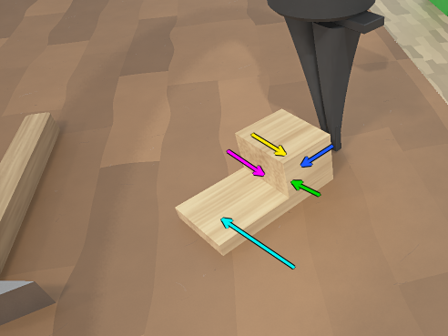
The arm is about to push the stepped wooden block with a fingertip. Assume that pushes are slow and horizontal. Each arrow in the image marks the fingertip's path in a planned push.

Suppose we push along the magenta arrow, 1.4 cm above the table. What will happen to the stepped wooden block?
It slides, and turns counterclockwise by about 5° (seen from above).
